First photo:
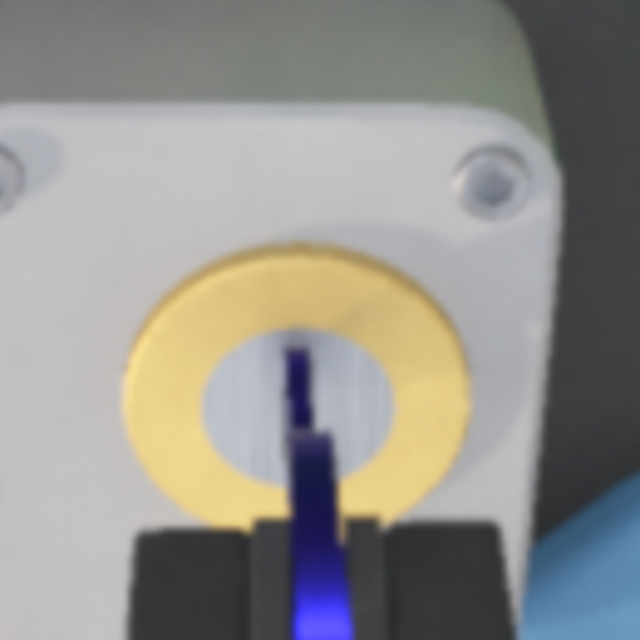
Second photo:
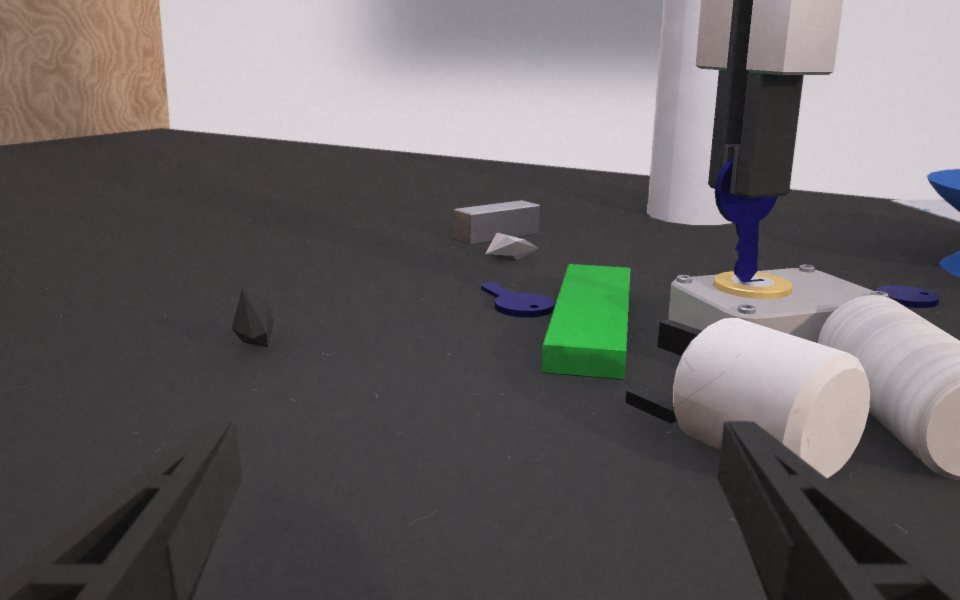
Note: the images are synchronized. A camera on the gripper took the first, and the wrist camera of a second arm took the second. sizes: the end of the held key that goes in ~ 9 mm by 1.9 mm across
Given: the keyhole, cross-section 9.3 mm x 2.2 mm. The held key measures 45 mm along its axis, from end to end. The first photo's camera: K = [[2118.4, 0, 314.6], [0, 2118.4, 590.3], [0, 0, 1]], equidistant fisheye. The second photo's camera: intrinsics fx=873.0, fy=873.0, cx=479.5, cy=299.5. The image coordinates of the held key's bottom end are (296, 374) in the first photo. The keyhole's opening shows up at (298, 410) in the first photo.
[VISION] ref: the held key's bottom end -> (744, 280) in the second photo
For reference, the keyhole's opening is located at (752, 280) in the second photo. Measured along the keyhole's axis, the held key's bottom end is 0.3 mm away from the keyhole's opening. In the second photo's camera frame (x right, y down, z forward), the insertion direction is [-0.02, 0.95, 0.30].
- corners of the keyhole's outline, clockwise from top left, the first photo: (284, 359), (313, 359), (311, 459), (282, 459)
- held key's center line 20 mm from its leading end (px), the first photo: (308, 518)
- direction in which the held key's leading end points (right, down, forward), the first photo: [-0.05, -0.57, 0.82]
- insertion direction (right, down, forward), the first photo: [-0.02, -0.63, 0.77]
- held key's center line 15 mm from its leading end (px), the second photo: (746, 239)
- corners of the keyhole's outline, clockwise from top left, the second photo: (739, 281), (761, 279), (765, 280), (743, 282)
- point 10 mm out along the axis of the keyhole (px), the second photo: (755, 253)
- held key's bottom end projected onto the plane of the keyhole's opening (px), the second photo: (744, 281)
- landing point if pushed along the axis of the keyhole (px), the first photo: (296, 372)
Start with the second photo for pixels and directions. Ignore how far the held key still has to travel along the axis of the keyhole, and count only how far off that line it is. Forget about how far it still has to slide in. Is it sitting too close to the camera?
Yes
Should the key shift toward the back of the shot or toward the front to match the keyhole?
Toward the back
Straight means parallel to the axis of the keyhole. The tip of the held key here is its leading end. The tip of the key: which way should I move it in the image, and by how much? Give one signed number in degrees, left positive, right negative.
4°
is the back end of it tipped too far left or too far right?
left
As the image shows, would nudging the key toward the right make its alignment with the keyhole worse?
No
